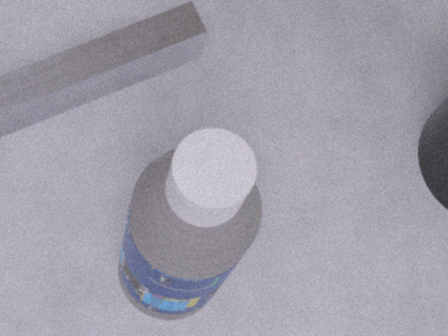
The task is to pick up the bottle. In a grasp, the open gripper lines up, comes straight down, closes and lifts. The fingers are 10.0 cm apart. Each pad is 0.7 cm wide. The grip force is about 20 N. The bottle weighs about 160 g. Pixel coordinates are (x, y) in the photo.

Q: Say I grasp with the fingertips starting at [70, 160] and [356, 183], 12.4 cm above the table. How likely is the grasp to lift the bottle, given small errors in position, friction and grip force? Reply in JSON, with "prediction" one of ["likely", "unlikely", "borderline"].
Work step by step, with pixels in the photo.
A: Way in: clear.
The fingers overlap it by 1.6 cm from their tips.
Width at the pads: 2.7 cm
Once gripped, the pads press on it about 5° from head-on.
Weight: about 160 g
Center of mass: [183, 236], 0.5 cm horizontally from the middle of where it's gripped
The pads can hold that.
Answer: {"prediction": "likely"}
